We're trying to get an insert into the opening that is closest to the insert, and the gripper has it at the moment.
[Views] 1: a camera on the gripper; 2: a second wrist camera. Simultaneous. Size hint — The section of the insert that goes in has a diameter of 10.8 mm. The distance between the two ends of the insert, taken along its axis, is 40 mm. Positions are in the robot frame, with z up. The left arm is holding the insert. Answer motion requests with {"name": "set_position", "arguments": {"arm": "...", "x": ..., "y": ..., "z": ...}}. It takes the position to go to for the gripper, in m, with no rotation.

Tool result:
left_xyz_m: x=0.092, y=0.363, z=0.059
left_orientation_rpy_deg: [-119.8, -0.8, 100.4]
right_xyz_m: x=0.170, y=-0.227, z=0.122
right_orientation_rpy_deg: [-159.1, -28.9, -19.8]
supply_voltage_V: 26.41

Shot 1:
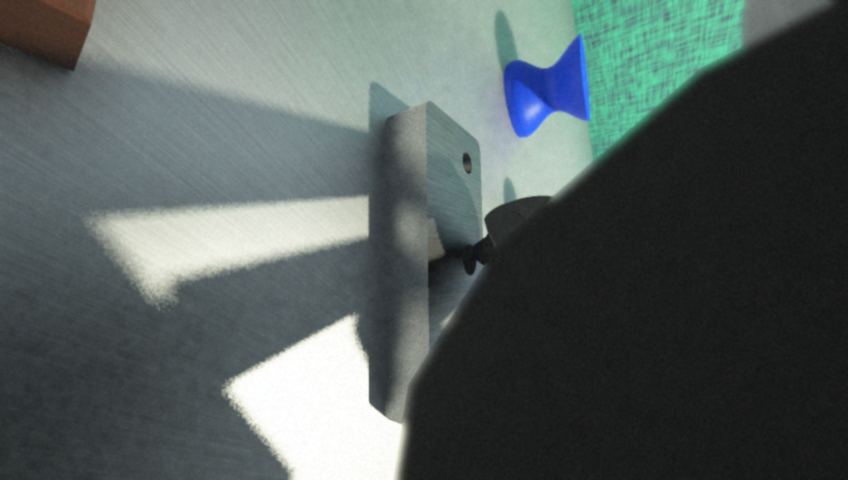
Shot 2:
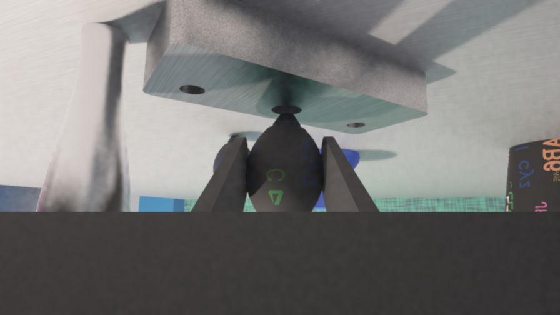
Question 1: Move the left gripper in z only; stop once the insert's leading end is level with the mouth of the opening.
{"name": "set_position", "arguments": {"arm": "left", "x": 0.092, "y": 0.363, "z": 0.059}}
